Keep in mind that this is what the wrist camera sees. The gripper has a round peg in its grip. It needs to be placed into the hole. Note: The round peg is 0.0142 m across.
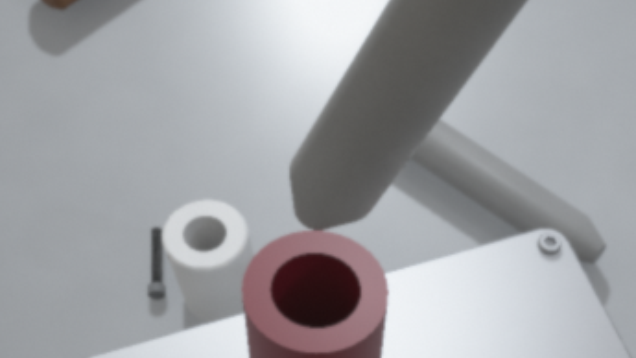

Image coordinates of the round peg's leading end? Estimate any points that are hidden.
(312, 213)
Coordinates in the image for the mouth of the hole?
(316, 289)
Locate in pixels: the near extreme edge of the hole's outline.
(316, 328)
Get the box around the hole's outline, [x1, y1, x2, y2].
[270, 252, 361, 328]
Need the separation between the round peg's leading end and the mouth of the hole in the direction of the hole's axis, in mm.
21.3 mm
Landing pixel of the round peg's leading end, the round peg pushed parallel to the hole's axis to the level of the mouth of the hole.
(313, 284)
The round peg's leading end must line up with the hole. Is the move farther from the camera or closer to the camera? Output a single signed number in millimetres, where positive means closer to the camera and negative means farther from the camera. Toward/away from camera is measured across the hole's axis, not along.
1.0
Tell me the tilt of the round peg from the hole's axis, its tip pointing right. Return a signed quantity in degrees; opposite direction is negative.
-21
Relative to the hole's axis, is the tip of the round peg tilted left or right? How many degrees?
Left, 21°
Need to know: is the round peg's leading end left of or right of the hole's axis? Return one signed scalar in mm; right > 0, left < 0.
-0.6
